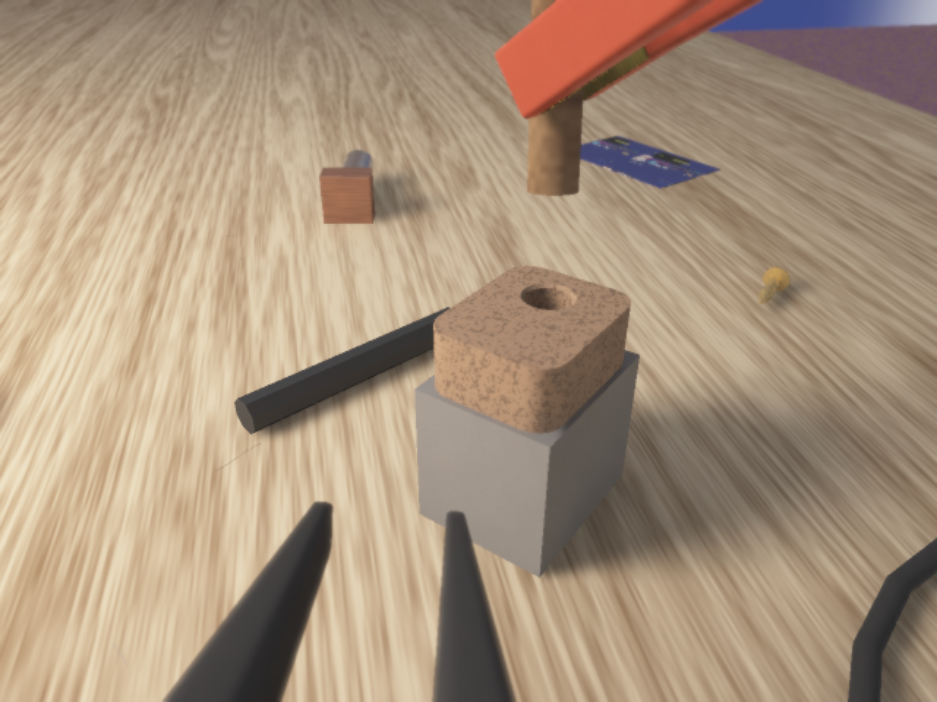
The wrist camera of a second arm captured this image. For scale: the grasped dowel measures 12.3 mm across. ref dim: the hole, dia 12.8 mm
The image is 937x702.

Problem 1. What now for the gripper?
Tilt the grasped dowel's tail end 10° to the near side, pivoting on its leading end. Move the grasped dowel 1 mm right and 1 mm to the near side. Then push it straight in.
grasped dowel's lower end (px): [552, 191]
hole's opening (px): [548, 296]
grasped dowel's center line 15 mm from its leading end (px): [555, 126]
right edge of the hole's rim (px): [573, 297]
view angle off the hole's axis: 62°
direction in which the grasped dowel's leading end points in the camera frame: [0.00, 0.93, 0.37]
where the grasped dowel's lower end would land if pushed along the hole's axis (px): [545, 295]
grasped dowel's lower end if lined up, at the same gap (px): [555, 192]
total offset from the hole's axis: 1 mm
